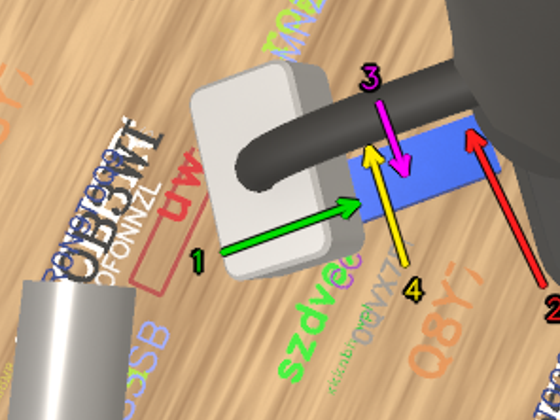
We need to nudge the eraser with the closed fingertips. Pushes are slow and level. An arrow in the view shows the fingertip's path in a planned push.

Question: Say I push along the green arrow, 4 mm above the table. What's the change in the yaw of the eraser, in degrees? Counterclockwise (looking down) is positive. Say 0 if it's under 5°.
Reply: 0
